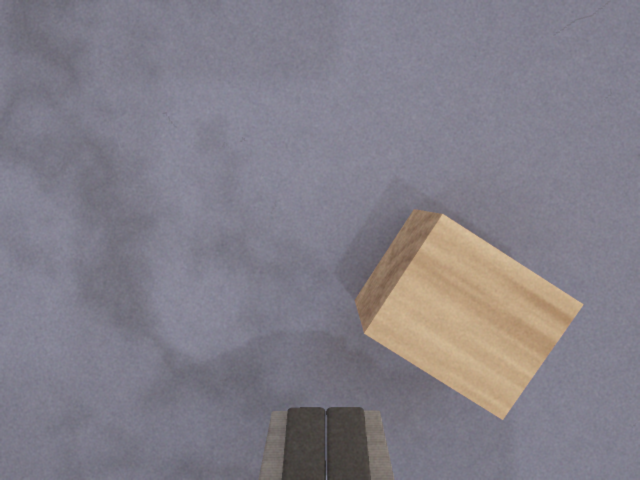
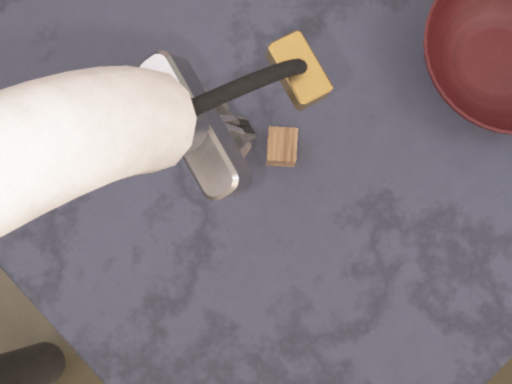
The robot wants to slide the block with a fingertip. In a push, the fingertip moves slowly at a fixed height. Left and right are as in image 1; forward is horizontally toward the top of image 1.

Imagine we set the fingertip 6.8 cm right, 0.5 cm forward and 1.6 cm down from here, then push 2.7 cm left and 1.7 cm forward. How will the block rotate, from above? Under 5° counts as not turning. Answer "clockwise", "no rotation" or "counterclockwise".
no rotation
